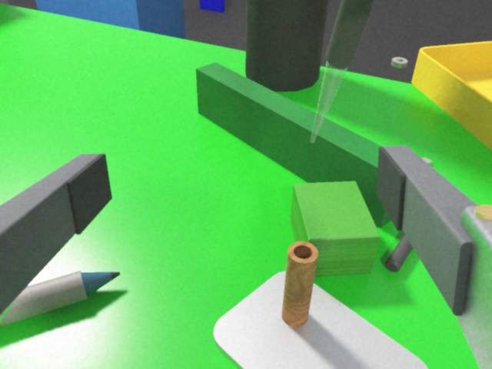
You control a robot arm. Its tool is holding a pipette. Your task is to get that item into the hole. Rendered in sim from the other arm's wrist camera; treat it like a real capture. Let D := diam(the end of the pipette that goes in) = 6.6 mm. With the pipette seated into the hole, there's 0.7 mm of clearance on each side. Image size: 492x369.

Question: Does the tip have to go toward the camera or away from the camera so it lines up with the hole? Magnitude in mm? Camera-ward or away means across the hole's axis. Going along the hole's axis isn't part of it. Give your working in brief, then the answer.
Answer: Tip at (312, 141), hole at (302, 251)
Gap along the axis ≈ 55.2 mm
Pushed straight in, it lands at (298, 252)
Its miss has a component of 0.9 px toward the camera
Scale that way ≈ 1.71 px/mm
Offset = 0.9 / 1.71 = 0.5 mm
So: Away, 0.5 mm

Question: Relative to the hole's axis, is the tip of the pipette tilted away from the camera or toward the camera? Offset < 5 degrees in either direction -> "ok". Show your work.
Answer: If it were straight, the pipette would be seen about 58° from end-on
It's seen about 44° from end-on
Its tail end leans 58 - 44 = 14° toward the camera, so its tip points away from the camera
So: Away

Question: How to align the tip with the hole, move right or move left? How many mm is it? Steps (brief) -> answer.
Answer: Tip at (312, 141), hole at (302, 251)
Gap along the axis ≈ 55.2 mm
Pushed straight in, it lands at (298, 252)
Its miss has a component of 4.1 px left
Scale that way ≈ 2.39 px/mm
Offset = 4.1 / 2.39 = 1.7 mm
So: Right, 1.7 mm

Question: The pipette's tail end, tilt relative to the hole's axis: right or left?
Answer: Right
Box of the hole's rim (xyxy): [293, 245, 312, 258]
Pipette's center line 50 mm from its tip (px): (353, 15)
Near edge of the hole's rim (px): (302, 258)
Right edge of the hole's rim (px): (312, 253)
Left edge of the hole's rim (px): (293, 250)
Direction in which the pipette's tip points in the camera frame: [-0.10, 0.59, 0.80]
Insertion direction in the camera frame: [-0.01, 0.79, 0.61]
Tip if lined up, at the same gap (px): (317, 141)
